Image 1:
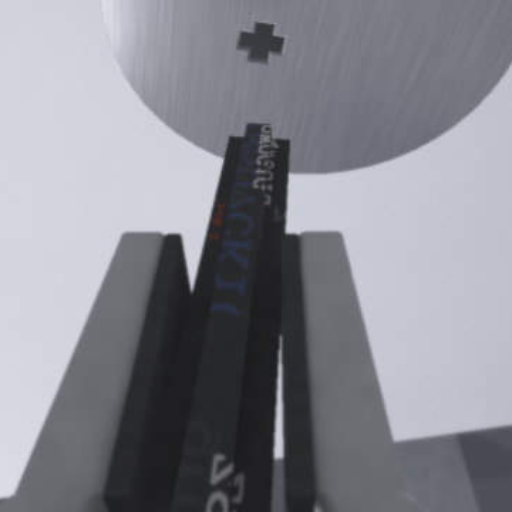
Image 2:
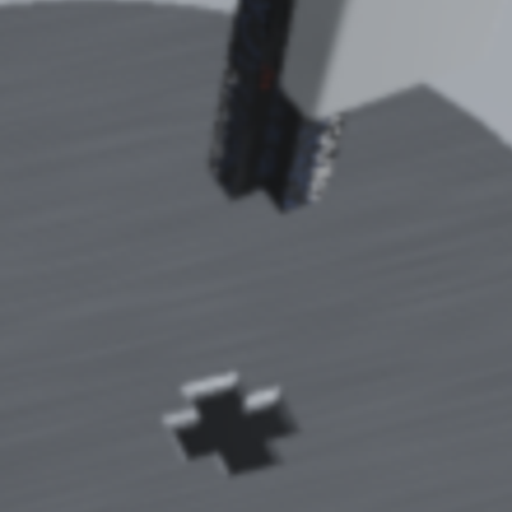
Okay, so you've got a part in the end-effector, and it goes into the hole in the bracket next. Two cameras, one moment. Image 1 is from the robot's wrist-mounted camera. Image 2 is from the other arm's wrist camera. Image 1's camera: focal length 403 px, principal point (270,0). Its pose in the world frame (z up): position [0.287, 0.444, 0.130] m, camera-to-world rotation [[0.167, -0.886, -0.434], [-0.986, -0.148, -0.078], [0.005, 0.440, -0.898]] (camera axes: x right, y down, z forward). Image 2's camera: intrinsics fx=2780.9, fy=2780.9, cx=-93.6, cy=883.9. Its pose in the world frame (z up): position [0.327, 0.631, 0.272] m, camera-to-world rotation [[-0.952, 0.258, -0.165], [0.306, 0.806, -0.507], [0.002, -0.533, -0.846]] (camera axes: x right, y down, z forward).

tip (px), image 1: (259,146)
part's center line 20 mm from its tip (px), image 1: (246,238)
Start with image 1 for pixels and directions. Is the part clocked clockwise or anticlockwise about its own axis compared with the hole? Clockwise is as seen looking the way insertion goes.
anticlockwise
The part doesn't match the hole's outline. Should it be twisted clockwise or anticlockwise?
clockwise
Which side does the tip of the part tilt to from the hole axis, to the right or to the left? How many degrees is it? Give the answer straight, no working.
5° right
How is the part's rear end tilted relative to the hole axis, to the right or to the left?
left
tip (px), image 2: (270,164)
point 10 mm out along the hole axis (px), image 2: (240,365)
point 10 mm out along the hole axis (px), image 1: (261,62)
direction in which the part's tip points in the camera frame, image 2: [-0.03, 0.46, 0.89]
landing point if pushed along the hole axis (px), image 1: (262,43)
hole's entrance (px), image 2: (232,425)
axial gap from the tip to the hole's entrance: 40.2 mm
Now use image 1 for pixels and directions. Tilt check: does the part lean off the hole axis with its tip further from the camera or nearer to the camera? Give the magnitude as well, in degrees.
1° further
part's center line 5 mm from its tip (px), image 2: (278,130)
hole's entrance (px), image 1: (261,43)
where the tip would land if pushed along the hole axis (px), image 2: (231,424)
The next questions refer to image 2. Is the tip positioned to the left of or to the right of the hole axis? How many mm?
0.0 mm
